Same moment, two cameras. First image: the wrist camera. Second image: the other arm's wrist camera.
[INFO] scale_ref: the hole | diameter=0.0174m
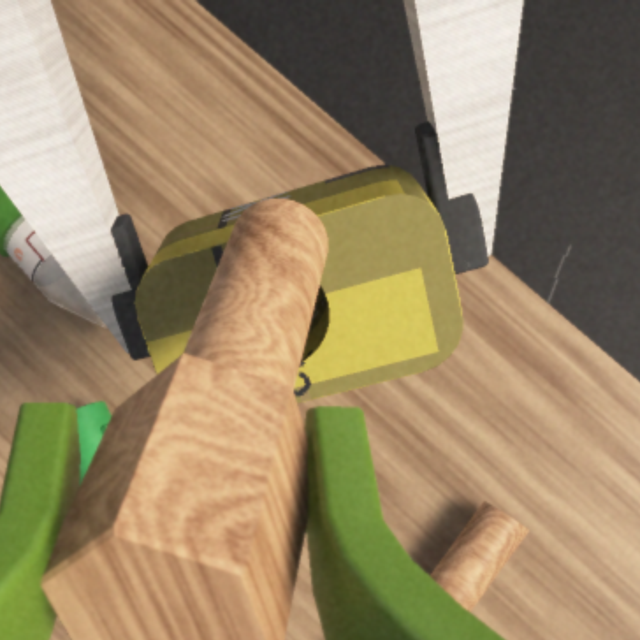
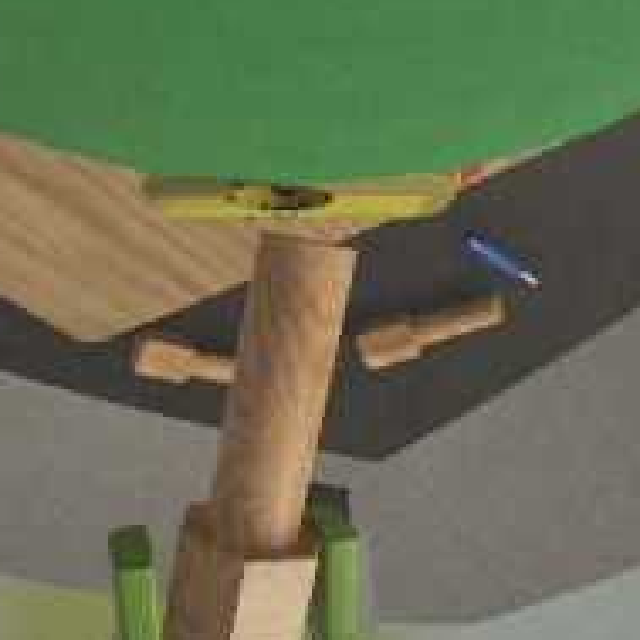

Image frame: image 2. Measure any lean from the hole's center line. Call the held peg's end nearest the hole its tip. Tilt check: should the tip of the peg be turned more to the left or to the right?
left
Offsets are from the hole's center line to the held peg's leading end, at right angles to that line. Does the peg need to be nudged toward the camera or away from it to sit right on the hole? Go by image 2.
Away from it
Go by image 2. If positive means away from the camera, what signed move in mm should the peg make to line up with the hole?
+12.7 mm
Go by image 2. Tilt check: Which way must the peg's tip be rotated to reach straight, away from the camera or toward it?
The tip must be rotated 13° away from the camera.
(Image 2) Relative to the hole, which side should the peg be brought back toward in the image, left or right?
Left
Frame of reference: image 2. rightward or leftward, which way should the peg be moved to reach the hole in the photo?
leftward
